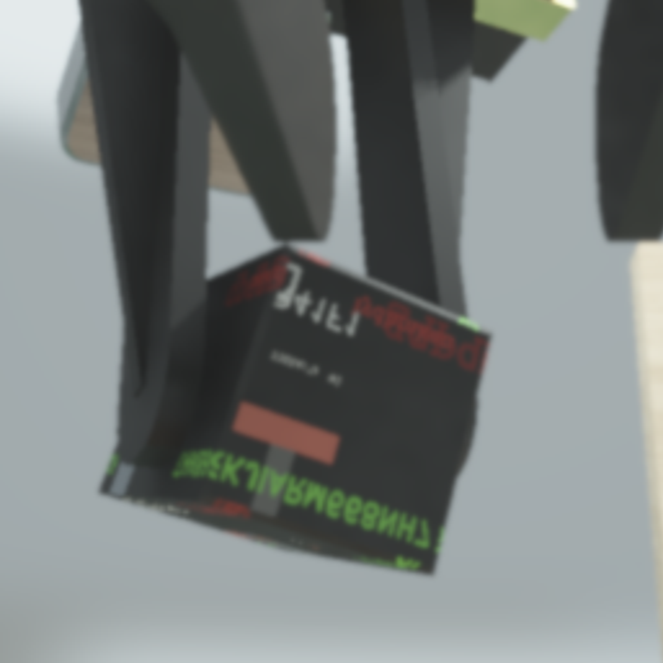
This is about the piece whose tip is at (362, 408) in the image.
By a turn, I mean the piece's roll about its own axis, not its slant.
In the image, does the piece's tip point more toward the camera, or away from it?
Toward
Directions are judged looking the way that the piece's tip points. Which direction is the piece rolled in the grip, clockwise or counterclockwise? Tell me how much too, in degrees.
Counterclockwise, 12°
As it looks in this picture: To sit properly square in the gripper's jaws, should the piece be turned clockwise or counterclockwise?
Counterclockwise
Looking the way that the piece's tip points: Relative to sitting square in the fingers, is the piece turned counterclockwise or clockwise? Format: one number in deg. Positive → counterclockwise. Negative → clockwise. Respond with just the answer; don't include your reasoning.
+12
